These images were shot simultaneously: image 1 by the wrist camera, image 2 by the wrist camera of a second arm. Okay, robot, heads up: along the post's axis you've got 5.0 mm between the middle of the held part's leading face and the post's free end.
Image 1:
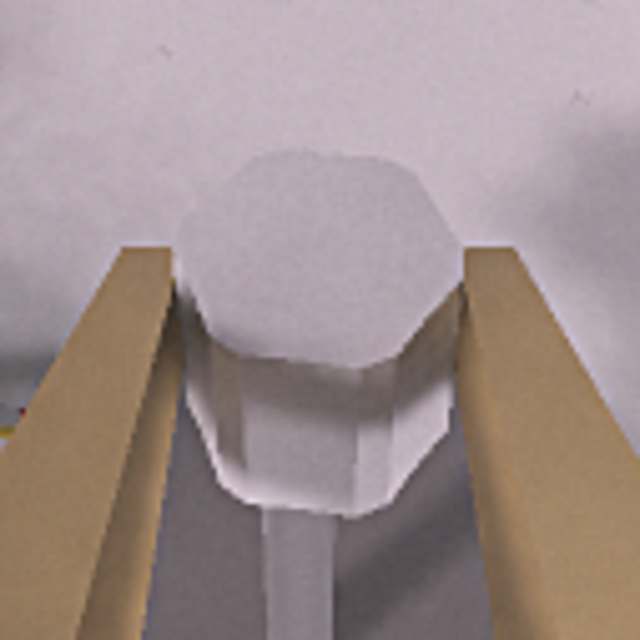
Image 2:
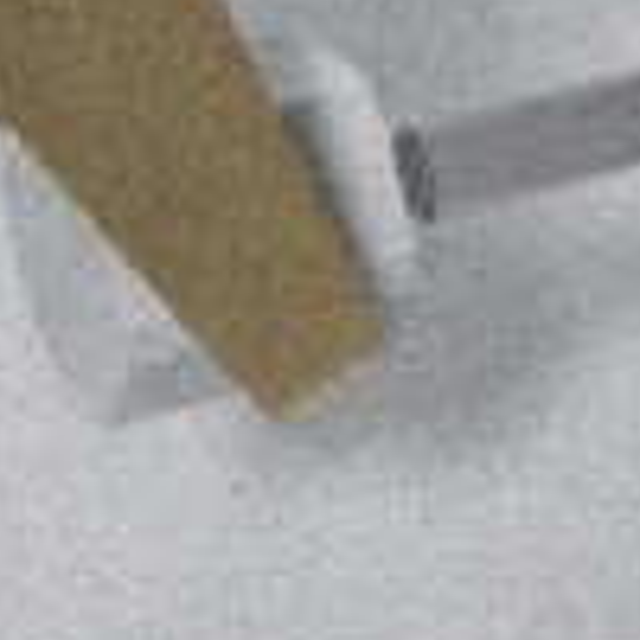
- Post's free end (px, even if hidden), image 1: [297, 435]
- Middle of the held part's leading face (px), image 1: [318, 401]
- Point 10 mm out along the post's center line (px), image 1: [296, 377]
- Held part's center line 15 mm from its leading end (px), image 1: [318, 308]
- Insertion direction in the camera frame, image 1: [-0.01, 0.78, 0.63]
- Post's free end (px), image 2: [415, 175]
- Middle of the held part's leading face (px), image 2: [346, 187]
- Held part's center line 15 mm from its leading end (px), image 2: [168, 233]
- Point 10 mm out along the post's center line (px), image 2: [299, 205]
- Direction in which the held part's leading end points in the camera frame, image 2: [0.82, -0.26, 0.51]
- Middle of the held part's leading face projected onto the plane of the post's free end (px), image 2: [404, 172]
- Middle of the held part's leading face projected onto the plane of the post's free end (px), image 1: [318, 430]
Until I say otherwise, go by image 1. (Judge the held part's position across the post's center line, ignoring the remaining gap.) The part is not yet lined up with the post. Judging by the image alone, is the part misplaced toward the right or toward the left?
Toward the right
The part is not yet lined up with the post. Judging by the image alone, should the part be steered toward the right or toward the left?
Toward the left
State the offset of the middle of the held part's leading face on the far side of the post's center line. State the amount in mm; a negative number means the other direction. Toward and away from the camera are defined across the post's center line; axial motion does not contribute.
+0.6
